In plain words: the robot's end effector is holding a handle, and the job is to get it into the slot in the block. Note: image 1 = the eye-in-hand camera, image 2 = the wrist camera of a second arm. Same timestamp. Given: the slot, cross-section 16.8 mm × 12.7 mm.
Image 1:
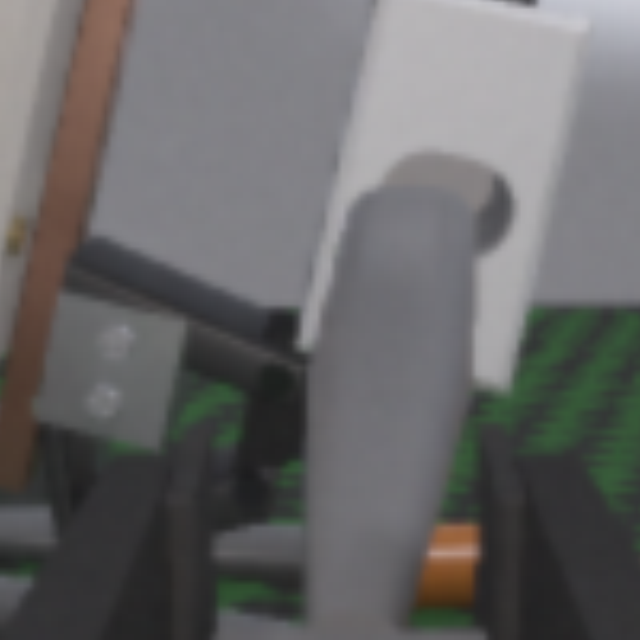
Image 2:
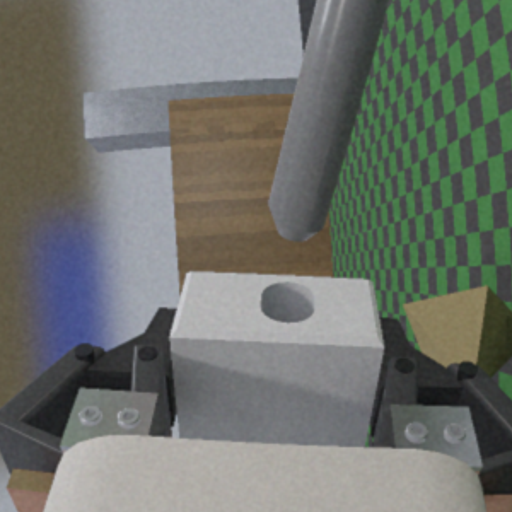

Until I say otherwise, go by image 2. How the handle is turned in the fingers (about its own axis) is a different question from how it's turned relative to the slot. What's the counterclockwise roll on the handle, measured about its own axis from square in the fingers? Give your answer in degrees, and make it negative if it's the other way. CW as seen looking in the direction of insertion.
2
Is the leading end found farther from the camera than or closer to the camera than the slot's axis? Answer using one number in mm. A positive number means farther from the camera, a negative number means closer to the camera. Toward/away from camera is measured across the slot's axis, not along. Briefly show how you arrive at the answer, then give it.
Leading end at (292, 229), slot at (287, 301)
Gap along the axis ≈ 21.6 mm
Pushed straight in, it lands at (287, 313)
Its miss has a component of 12.3 px closer to the camera
Scale that way ≈ 2.51 px/mm
Offset = 12.3 / 2.51 = 4.9 mm
So: -4.9
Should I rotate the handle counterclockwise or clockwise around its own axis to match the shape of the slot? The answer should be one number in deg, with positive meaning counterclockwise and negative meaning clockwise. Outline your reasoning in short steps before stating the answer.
Across its leading end, its midline runs from (277, 228) to (306, 231)
Matched to the slot, that would run from (276, 226) to (307, 233)
So it's rolled about 14° counterclockwise
So: -14
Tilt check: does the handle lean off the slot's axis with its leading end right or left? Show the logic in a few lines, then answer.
Leading end at (292, 229)
30 mm back along its center line: (327, 95)
If it were straight, that would be at (298, 90)
The difference has a component of 29.6 px right
At about 5.39 px/mm, that's 29.6 / 5.39 = 5.5 mm
Its tail end leans asin(5.5 / 30) = 11° that way, so its leading end points left
So: left
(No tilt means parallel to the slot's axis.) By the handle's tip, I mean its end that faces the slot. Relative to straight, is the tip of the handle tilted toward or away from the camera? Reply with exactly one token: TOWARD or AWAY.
AWAY
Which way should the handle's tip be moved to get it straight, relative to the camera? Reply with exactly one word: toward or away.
toward
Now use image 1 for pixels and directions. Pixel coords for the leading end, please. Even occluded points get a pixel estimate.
(411, 221)
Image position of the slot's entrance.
(445, 206)
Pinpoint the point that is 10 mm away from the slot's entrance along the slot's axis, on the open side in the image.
(449, 217)
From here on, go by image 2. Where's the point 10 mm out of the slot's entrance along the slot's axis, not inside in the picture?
(289, 264)
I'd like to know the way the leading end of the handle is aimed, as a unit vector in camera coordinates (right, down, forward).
[-0.18, 0.75, 0.64]
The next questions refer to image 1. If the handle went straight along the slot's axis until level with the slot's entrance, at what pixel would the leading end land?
(406, 197)
